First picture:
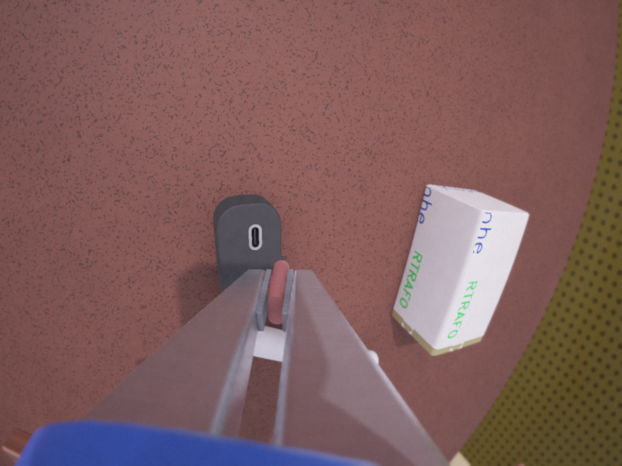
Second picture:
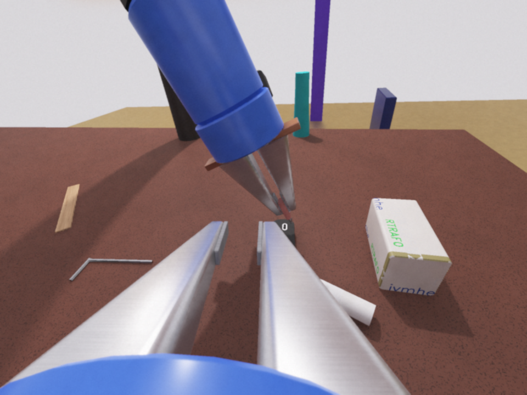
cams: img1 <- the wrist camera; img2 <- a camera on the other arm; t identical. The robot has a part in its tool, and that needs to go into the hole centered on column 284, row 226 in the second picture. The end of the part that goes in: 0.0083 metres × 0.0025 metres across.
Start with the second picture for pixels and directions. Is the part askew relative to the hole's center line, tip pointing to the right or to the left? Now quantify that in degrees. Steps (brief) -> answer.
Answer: Tip at (291, 221)
20 mm back along its center line: (283, 207)
If it were straight, that would be at (291, 206)
The difference has a component of 7.5 px to the left
At about 0.97 px/mm, that's 7.5 / 0.97 = 7.7 mm
Its back end leans asin(7.7 / 20) = 23° that way, so its tip points to the right
Final answer: Right, 23 deg
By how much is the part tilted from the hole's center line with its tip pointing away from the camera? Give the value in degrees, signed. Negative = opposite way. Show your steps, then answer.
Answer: Tip at (291, 221)
20 mm back along its center line: (283, 207)
If it were straight, that would be at (291, 206)
The difference has a component of 0.1 px further from the camera
At about 0.57 px/mm, that's 0.1 / 0.57 = 0.2 mm
Its back end leans asin(0.2 / 20) = 1° that way, so its tip points nearer to the camera
Final answer: -1
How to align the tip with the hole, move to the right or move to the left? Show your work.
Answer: Tip at (291, 221), hole at (284, 226)
Gap along the axis ≈ 13.8 mm
Pushed straight in, it lands at (291, 230)
Its miss has a component of 6.6 px to the right
Scale that way ≈ 0.89 px/mm
Offset = 6.6 / 0.89 = 7.4 mm
Final answer: Left
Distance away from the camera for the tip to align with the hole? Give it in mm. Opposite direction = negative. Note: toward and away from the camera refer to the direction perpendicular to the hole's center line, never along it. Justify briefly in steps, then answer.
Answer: The second picture: tip at (291, 221), hole at (284, 226)
The first picture: tip at (283, 265), hole at (255, 237)
Let g be the gap along the axis, d the offset away from the second picture's camera, and s the offset to the right in the second picture
s ≈ 7.3 mm
In the second picture it looks 5.9 mm out along the axis: 0.75 g + 0.66 d - 0.01 s = 5.9
In the first picture it looks 14.4 mm out along the axis: 0.45 g - 0.8 d + 0.39 s = 14.4
Solving: g = 13.8 mm, d = -6.7 mm
Final answer: 6.7
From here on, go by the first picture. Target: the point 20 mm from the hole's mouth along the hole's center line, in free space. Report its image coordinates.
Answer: (268, 259)
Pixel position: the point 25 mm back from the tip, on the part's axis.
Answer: (277, 303)
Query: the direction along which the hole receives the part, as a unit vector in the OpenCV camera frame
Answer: [-0.37, -0.38, 0.85]
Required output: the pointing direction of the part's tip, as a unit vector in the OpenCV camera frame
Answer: [0.01, -0.39, 0.92]
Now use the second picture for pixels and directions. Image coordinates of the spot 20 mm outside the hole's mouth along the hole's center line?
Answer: (284, 212)
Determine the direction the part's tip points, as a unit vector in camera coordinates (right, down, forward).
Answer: [0.44, 0.76, 0.47]
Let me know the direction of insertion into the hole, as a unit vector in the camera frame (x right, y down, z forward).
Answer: [0.07, 0.83, 0.56]
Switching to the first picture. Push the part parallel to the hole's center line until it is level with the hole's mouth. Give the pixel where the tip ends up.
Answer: (273, 249)
